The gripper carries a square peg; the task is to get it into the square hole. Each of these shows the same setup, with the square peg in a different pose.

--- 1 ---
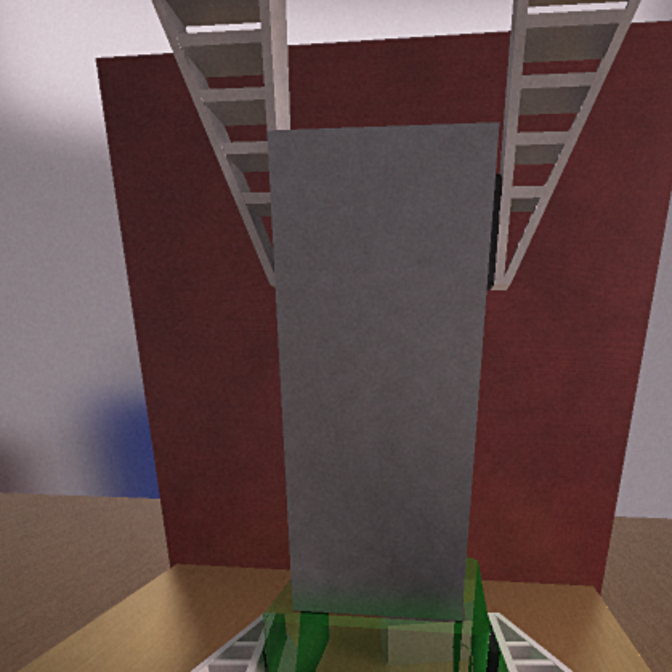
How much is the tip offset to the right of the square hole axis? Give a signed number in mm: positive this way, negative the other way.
0.0
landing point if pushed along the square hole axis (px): (384, 584)

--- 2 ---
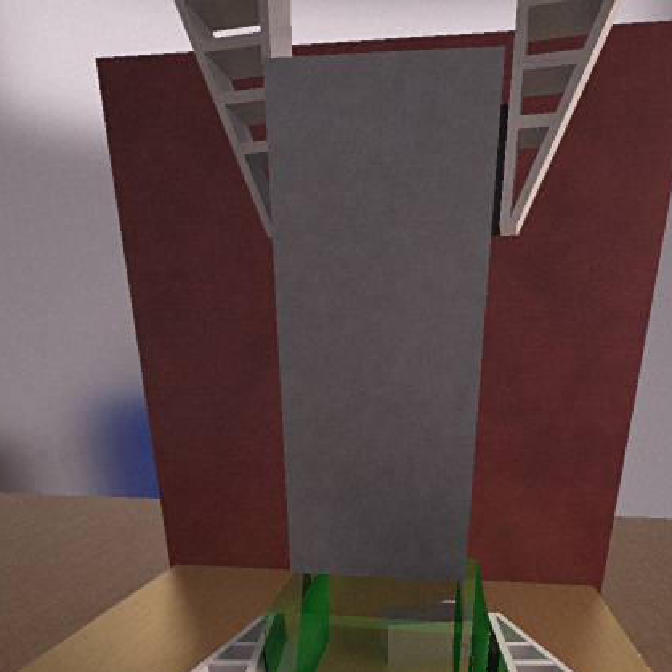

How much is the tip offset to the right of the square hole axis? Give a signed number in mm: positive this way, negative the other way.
0.0
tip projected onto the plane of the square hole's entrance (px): (384, 584)

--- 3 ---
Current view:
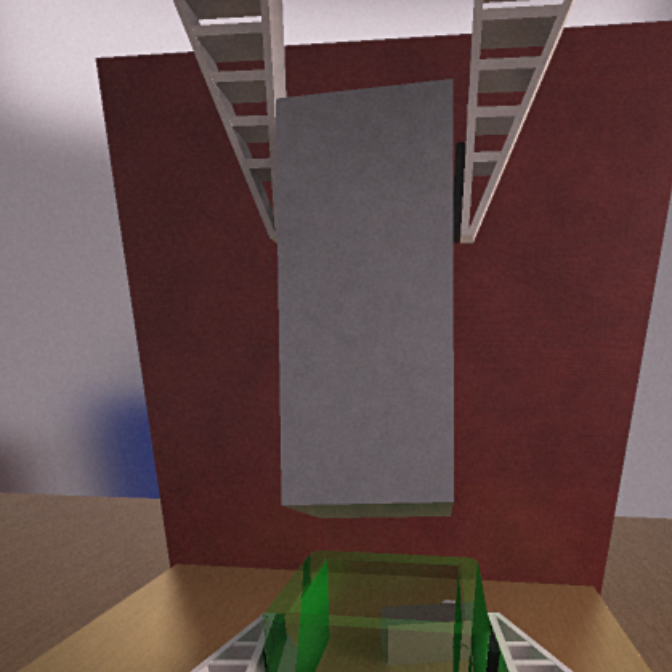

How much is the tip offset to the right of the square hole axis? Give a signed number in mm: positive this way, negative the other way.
-2.5
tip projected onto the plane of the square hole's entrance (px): (376, 576)

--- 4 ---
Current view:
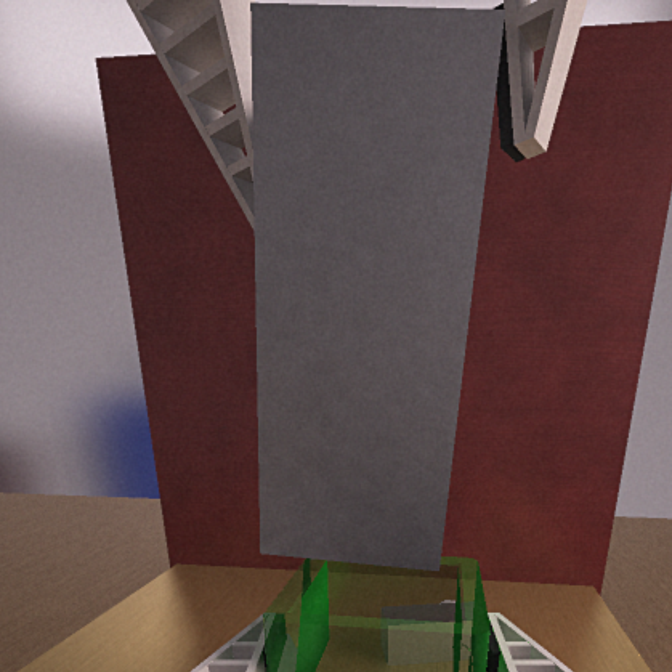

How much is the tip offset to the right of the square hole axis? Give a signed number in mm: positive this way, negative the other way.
-6.5
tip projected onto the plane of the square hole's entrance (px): (361, 587)

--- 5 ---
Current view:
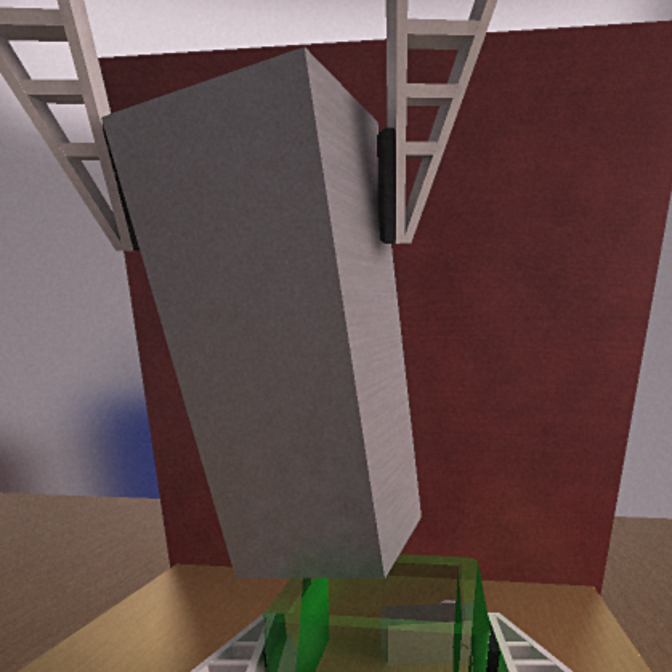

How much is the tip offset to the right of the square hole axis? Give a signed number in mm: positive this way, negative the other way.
-13.7
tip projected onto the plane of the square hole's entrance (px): (336, 575)

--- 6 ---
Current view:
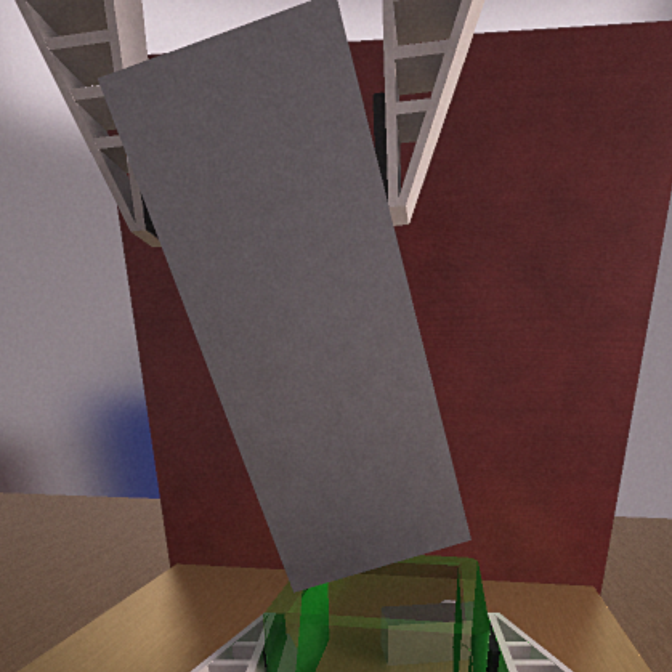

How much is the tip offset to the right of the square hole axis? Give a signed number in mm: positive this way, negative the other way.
-1.9
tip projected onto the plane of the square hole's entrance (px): (377, 592)

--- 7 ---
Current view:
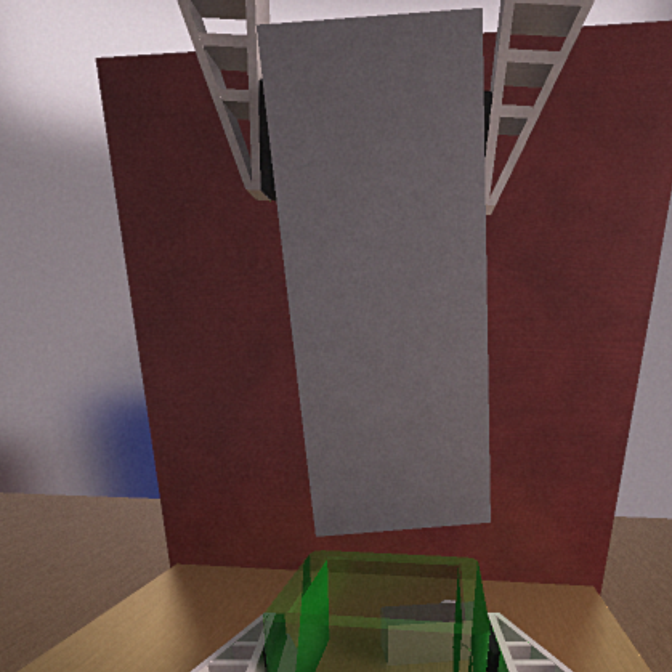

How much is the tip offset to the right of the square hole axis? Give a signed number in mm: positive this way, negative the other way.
3.2
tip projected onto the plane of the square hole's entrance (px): (396, 579)
